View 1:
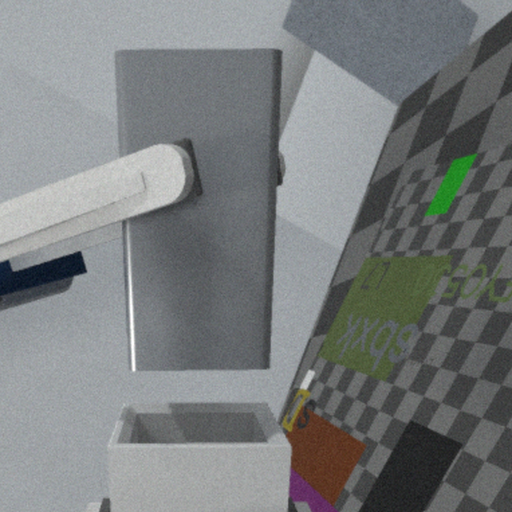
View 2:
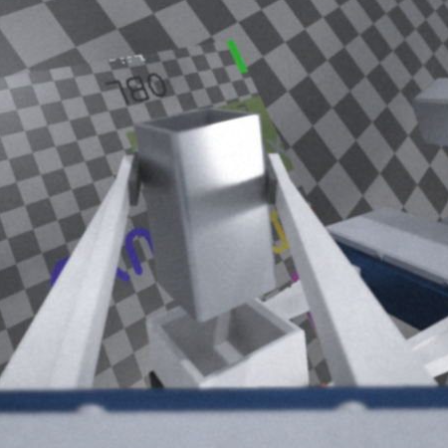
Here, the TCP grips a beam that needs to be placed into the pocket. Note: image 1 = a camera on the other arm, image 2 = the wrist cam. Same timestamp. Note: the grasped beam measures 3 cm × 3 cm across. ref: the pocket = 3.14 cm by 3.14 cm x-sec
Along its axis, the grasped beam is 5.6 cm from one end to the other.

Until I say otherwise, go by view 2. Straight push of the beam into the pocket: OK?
Yes. It's lined up and straight, so guide it straight in.
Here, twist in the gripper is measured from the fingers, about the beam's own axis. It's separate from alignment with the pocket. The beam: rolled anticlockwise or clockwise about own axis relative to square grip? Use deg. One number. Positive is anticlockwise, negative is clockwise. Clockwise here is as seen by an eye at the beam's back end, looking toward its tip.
28
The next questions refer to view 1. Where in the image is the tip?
(197, 358)
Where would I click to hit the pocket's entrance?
(197, 421)
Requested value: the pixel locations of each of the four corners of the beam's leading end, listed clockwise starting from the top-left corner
(137, 349), (254, 347), (271, 369), (127, 371)
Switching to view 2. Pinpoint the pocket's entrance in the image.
(220, 324)
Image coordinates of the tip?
(215, 284)
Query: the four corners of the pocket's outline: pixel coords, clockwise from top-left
(159, 320), (232, 288), (287, 328), (203, 372)
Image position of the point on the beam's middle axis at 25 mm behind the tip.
(206, 213)
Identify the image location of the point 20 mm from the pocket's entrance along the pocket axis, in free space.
(213, 270)
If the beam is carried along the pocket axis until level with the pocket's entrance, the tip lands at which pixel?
(220, 324)
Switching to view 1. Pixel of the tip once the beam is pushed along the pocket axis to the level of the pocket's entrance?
(197, 421)
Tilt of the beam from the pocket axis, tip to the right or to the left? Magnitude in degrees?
0 degrees
